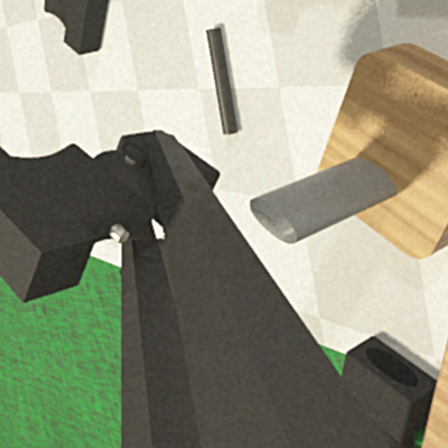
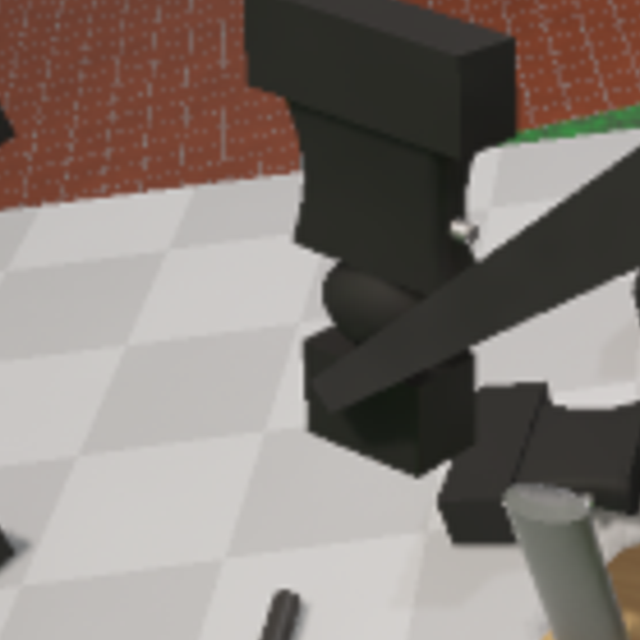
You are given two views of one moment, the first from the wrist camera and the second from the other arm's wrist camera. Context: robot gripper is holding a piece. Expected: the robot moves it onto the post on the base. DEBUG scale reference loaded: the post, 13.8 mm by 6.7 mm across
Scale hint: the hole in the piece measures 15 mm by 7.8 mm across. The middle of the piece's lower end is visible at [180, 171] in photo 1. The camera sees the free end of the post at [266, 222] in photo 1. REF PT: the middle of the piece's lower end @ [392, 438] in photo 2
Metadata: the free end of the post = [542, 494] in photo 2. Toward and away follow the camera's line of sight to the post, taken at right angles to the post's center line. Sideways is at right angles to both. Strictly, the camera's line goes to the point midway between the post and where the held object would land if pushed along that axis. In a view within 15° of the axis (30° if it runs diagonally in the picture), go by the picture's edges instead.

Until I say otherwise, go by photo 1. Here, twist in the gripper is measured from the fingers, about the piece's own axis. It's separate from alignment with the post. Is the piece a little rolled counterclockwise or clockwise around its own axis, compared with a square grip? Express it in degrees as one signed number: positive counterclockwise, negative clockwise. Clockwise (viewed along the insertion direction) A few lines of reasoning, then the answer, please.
Across its leading end, its midline runs from [171, 192] to [190, 149]
Square in the fingers, that would run from [171, 192] to [190, 149]
So it's rolled about 0°
=> 0
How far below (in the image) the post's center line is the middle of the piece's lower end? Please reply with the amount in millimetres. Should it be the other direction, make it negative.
-17.6
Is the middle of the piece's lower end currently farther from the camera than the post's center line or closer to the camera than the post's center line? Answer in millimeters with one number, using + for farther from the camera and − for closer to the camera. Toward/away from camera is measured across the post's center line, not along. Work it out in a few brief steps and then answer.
Photo 1: leading end at [180, 171], post at [266, 222]
Photo 2: leading end at [392, 438], post at [542, 494]
Let g be the gap along the axis, d the offset away from photo 1's camera, and s the offset downward in photo 1
s ≈ -17.6 mm
In photo 1 it looks 12.8 mm out along the axis: 0.75 g + 0.66 d + 0.05 s = 12.8
In photo 2 it looks -17.0 mm across the axis (right is positive): -1.0 d + 0.08 s = -17.0
Solving: g = 4.5 mm, d = 15.6 mm
=> 15.6
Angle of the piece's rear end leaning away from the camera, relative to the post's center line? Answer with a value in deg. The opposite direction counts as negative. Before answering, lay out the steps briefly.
If it were straight, the piece would be seen about 54° from end-on
It's seen about 37° from end-on
Its rear end leans 54 - 37 = 17° closer to the camera, so its leading end points farther from the camera
=> -17
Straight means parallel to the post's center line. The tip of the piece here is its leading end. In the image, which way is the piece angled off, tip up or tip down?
Tip down
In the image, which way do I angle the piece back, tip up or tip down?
Tip up
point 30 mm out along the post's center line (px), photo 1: [159, 269]
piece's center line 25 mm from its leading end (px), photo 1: [111, 187]
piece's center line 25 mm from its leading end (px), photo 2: [387, 276]
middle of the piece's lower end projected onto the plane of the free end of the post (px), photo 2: [402, 463]
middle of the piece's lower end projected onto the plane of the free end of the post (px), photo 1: [194, 166]
